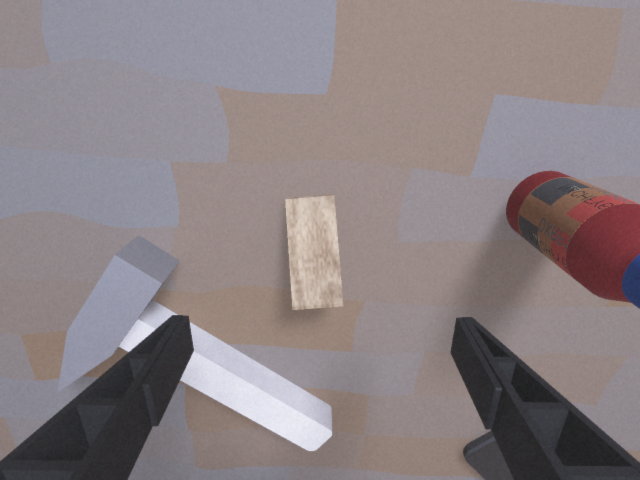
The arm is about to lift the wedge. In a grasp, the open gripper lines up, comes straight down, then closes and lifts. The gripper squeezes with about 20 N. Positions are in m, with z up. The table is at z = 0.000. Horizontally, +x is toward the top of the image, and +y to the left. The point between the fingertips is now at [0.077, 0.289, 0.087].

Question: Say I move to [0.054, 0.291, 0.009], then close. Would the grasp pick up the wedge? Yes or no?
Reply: Yes

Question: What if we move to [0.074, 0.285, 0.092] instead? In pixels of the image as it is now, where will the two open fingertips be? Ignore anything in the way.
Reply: [197, 349] and [465, 352]

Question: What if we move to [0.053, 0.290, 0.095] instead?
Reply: [192, 395] and [449, 397]
